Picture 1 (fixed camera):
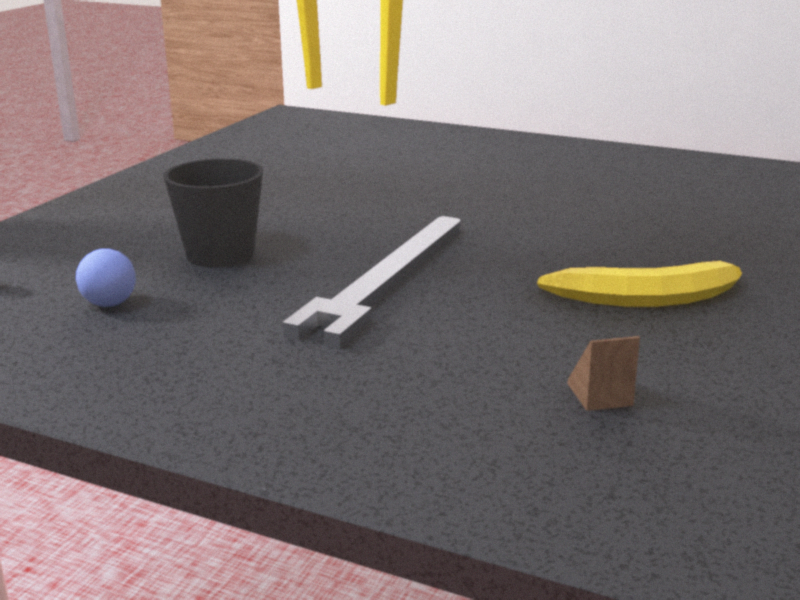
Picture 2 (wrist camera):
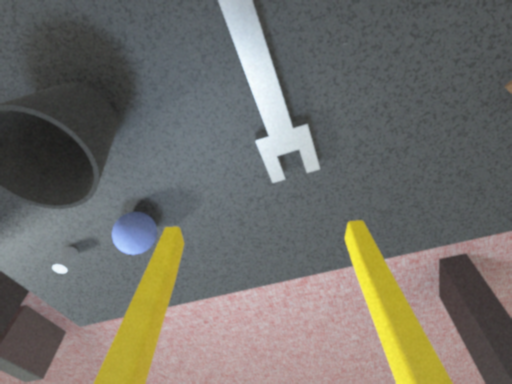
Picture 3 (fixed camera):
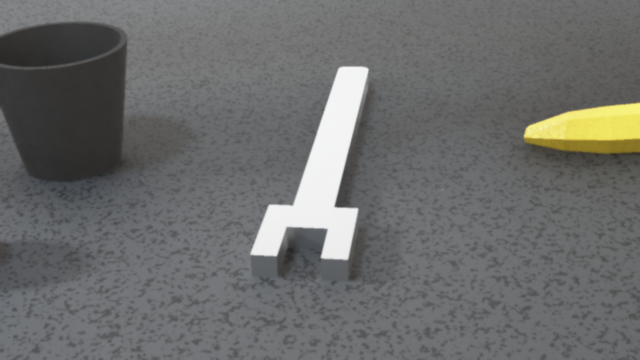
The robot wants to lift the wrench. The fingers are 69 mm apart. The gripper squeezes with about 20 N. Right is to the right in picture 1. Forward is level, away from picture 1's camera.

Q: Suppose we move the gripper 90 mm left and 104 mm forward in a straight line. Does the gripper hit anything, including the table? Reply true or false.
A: false
